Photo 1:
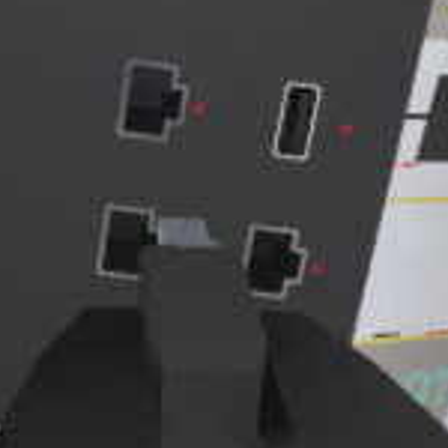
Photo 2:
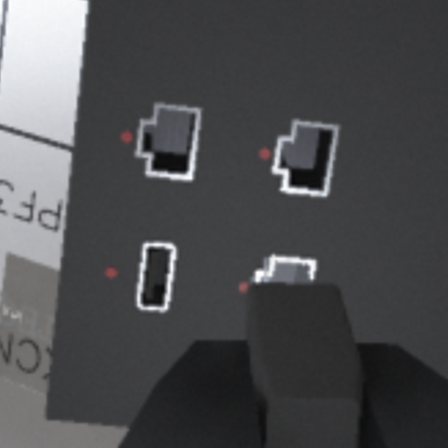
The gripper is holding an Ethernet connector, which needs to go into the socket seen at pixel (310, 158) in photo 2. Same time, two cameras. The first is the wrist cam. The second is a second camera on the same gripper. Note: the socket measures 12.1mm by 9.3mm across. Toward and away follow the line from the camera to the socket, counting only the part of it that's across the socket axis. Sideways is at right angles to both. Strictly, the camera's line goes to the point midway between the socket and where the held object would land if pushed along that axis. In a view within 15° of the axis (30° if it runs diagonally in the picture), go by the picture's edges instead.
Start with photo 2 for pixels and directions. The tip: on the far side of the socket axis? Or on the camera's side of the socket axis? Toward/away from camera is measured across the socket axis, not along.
Far side
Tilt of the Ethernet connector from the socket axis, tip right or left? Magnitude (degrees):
Right, 2.3 degrees
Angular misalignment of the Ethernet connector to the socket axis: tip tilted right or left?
Right
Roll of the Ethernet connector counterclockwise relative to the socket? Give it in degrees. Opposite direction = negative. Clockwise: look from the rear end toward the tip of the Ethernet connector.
6.4
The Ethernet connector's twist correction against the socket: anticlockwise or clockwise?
The twist correction is clockwise.
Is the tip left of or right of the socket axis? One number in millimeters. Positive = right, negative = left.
-12
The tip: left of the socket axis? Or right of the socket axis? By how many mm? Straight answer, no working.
Left, 12 mm
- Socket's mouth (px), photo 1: [125, 242]
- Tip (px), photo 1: [179, 254]
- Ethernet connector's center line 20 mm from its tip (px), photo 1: [190, 315]
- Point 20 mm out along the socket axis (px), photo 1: [124, 294]
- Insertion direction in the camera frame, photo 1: [0.03, -0.34, 0.94]
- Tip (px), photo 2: [283, 290]
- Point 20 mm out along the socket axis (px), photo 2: [325, 190]
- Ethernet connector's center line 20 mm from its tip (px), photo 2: [293, 347]
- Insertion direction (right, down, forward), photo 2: [-0.04, -0.30, 0.95]
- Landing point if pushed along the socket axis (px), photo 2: [265, 224]
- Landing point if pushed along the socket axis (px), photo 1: [173, 175]
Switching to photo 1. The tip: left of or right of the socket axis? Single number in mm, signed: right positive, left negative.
9
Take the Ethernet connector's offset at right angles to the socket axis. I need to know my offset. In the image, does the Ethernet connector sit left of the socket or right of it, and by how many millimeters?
Right of it, 9 mm
